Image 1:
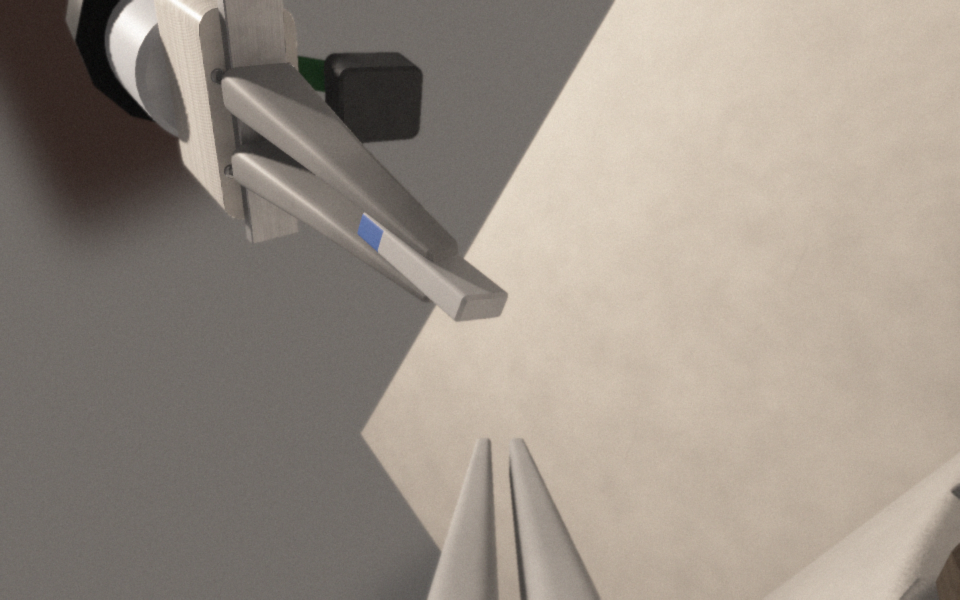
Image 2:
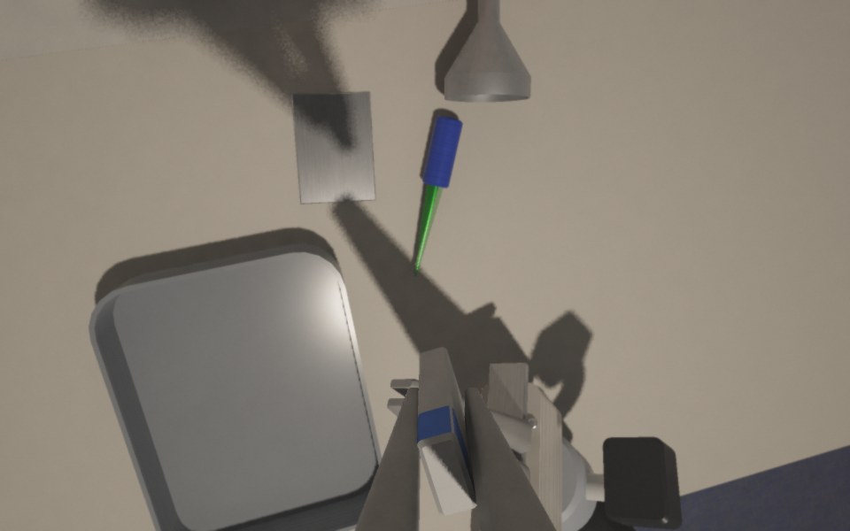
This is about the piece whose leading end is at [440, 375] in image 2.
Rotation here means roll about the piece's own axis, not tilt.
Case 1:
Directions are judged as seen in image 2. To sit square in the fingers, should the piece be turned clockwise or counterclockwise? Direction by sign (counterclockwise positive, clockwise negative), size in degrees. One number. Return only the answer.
-17
